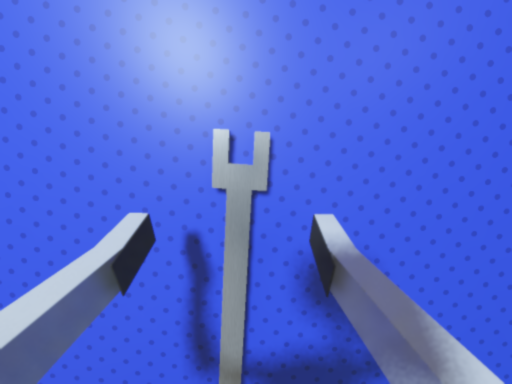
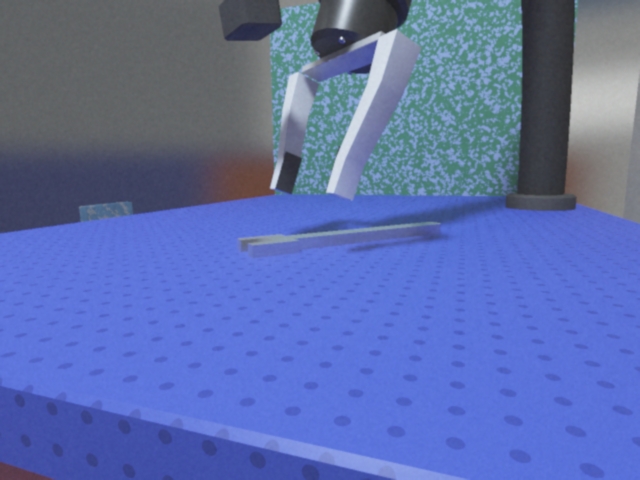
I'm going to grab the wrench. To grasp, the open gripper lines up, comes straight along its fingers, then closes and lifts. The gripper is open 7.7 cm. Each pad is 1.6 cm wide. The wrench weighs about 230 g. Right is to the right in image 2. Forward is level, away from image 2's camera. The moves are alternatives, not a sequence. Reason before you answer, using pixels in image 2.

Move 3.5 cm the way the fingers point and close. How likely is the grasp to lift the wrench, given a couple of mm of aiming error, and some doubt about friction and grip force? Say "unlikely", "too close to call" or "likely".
Open fingertips: [271, 232] and [320, 245]
Their height above the table: 0.8 cm
Way in: clear.
The fingers overlap it by 0.4 cm from their tips.
Width at the pads: 1.5 cm
Once gripped, the pads press on it head-on.
Weight: about 230 g
Center of mass: [344, 237]
The pads can hold that.
Answer: likely

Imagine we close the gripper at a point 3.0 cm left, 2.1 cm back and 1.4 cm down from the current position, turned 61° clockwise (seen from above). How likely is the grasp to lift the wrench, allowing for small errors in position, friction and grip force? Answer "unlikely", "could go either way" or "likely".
Open fingertips: [225, 221] and [292, 210]
Their height above the table: 2.7 cm
Way in: clear.
Between the pads: nothing. They close 1.7 cm short of it.
Answer: unlikely

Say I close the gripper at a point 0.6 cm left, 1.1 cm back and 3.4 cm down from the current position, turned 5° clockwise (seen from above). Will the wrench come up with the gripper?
Open fingertips: [280, 233] and [322, 249]
Their height above the table: 0.7 cm
Way in: clear.
The fingers overlap it by 0.5 cm from their tips.
Width at the pads: 2.4 cm
Once gripped, the pads press on it head-on.
Weight: about 230 g
Center of mass: [344, 237]
The pads can hold that.
Answer: Yes.
